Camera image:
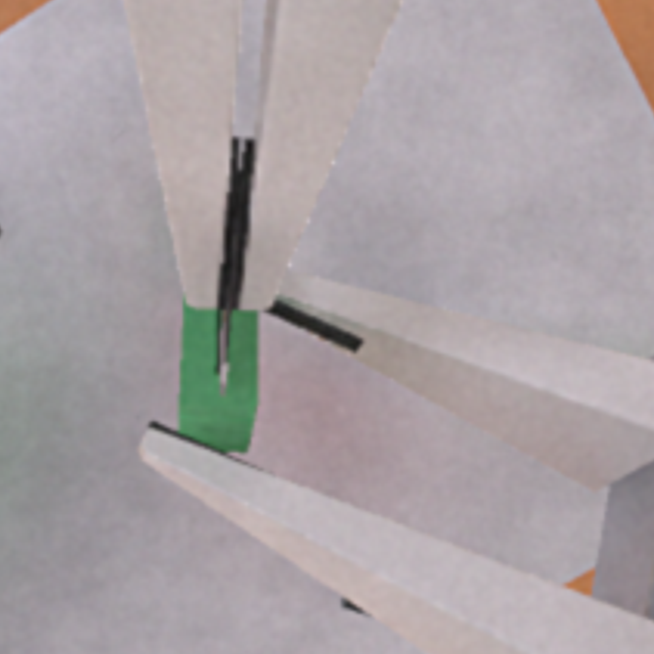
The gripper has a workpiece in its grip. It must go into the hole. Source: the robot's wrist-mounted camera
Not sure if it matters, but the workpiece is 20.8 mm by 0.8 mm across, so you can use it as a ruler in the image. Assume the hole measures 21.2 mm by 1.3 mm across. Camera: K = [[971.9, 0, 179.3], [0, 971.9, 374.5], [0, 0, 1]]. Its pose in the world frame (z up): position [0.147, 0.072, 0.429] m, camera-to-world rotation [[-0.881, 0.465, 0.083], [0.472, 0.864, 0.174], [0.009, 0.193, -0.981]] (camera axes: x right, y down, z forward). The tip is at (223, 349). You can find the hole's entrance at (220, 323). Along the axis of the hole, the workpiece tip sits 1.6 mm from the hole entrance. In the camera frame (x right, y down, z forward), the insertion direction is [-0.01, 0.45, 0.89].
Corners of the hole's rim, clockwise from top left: (218, 275), (225, 276), (222, 373), (216, 373)
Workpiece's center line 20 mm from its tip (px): (229, 279)
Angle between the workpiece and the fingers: 0°
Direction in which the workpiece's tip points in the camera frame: [-0.02, 0.57, 0.82]
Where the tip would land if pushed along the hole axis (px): (222, 353)
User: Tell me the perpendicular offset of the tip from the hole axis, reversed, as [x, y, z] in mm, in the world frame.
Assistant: [-2.2, -4.6, -4.0]
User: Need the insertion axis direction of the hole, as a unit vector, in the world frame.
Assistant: [0.29, 0.54, -0.79]
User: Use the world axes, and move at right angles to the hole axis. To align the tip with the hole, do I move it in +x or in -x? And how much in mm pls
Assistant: 2.2 mm -x
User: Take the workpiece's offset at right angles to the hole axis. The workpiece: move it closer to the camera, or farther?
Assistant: Farther
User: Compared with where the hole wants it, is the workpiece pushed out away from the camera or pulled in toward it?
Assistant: Pulled in
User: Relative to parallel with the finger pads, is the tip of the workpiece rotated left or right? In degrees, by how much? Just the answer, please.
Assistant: 0°
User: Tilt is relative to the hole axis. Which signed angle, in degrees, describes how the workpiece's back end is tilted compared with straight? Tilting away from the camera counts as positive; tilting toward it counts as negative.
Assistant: +8°
